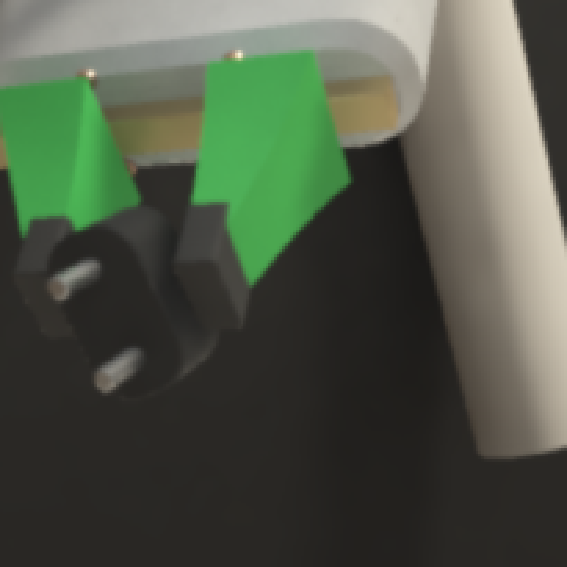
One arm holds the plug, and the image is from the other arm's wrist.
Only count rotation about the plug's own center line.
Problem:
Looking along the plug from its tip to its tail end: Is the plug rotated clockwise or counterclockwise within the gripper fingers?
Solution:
Counterclockwise

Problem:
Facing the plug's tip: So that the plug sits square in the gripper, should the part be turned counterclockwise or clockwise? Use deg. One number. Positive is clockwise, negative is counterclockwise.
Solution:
20.0

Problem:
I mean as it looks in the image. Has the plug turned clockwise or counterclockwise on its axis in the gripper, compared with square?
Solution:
Counterclockwise

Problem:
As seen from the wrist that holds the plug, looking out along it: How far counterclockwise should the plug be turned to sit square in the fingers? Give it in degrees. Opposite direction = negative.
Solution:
20.0
